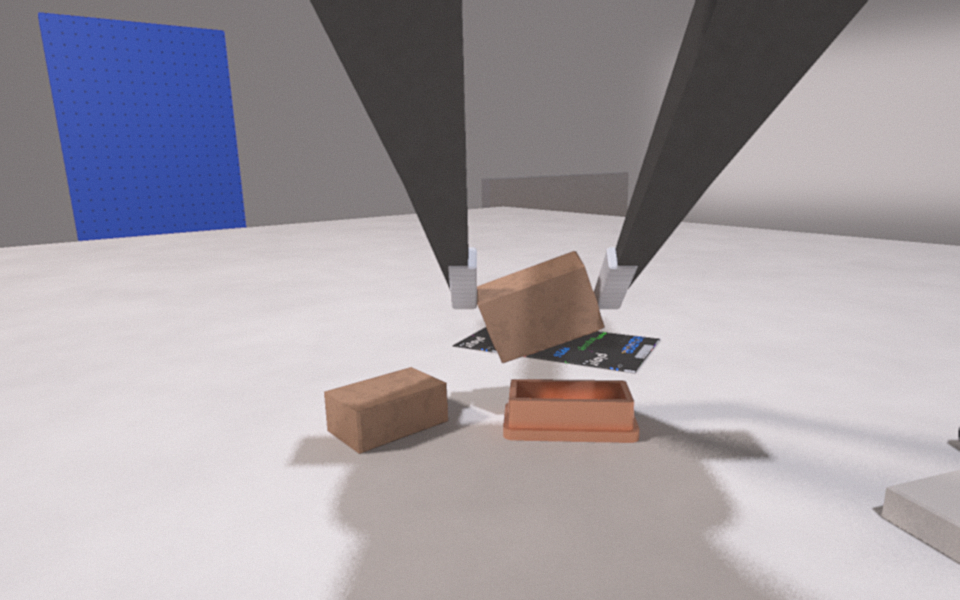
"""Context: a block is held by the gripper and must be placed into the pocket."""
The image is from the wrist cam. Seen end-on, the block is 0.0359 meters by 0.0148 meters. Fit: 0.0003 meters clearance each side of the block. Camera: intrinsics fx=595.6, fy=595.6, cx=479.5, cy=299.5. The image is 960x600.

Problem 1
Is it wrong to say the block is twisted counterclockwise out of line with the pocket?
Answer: No
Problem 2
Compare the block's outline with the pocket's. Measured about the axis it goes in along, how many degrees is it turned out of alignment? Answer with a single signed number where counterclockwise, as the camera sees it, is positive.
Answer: +5 degrees
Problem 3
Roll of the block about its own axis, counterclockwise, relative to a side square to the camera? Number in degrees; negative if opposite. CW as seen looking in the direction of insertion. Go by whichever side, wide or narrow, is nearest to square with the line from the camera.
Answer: -1
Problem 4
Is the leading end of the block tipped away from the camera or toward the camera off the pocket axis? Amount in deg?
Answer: away, 13 degrees
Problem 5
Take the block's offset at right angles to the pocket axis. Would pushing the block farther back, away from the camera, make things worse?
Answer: Yes
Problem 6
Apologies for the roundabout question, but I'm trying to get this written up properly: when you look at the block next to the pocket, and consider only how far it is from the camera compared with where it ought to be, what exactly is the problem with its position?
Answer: It's too far from the camera
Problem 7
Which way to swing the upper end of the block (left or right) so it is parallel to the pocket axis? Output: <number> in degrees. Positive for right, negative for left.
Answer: 18
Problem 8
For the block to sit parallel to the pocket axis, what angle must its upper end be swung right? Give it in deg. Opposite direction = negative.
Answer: 18
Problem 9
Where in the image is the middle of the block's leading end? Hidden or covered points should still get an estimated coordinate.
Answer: (550, 337)
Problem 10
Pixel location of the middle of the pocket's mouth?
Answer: (569, 389)
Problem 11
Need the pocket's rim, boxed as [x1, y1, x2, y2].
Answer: [515, 381, 627, 399]
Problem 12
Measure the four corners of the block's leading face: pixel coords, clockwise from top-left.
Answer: (502, 345), (594, 312), (602, 328), (504, 363)
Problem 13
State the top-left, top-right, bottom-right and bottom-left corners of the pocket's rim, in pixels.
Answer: (516, 381), (620, 382), (627, 399), (515, 398)
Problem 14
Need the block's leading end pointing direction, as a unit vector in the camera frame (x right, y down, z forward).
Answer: [0.36, 0.85, 0.38]
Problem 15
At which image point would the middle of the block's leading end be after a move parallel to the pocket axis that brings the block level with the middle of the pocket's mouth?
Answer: (550, 387)
